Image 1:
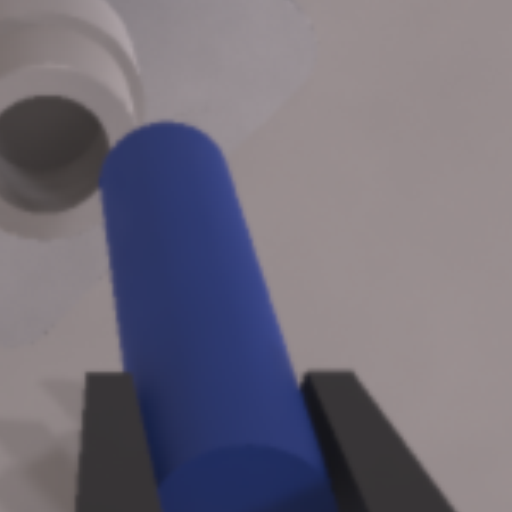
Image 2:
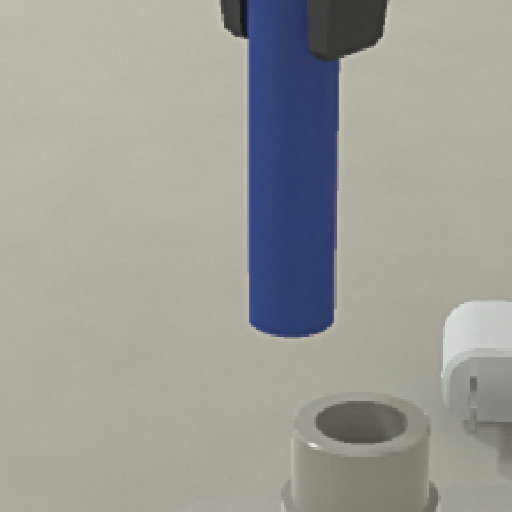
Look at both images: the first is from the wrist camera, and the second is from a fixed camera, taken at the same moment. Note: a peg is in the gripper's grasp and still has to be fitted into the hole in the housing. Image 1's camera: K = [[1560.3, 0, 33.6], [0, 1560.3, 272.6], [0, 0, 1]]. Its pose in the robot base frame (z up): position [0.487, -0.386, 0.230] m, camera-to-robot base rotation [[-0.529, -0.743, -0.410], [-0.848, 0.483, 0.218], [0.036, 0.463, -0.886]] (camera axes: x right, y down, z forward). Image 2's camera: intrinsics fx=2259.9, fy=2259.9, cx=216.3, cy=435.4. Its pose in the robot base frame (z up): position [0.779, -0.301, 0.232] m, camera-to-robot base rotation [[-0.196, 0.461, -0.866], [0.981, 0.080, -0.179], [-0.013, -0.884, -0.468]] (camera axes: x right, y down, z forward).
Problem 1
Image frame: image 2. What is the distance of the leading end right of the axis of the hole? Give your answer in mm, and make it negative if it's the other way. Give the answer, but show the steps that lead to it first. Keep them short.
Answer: Leading end at (291, 318), hole at (361, 422)
Gap along the axis ≈ 18.3 mm
Pushed straight in, it lands at (291, 407)
Its miss has a component of 70.3 px left
Scale that way ≈ 5.41 px/mm
Offset = 70.3 / 5.41 = 13.0 mm
Final answer: -13.0

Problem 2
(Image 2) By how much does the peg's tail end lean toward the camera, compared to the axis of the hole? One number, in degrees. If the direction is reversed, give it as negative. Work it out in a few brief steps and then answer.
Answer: Leading end at (291, 318)
50 mm back along its center line: (293, 56)
If it were straight, that would be at (292, 54)
The difference has a component of 2.4 px toward the camera
At about 1.86 px/mm, that's 2.4 / 1.86 = 1.3 mm
Its tail end leans asin(1.3 / 50) = 1° that way, so its leading end points away from the camera
Final answer: 1

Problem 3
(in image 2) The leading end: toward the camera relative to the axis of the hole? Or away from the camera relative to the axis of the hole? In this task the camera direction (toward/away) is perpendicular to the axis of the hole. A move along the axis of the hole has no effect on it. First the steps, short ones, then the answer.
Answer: Image 2: leading end at (291, 318), hole at (361, 422)
Image 1: leading end at (164, 182), hole at (46, 155)
Let g be the gap along the axis, d the offset away from image 2's camera, and s the offset to the right in image 2
s ≈ -13.0 mm
In image 2 it looks 18.7 mm out along the axis: 0.89 g + 0.46 d + 0.01 s = 18.7
In image 1 it looks 13.9 mm across the axis (right is positive): 0.57 d - 0.82 s = 13.9
Solving: g = 18.2 mm, d = 5.7 mm
Final answer: away
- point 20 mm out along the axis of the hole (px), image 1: (53, 220)
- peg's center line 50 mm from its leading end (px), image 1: (212, 396)
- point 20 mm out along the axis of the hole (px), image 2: (363, 323)
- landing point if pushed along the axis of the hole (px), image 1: (149, 125)
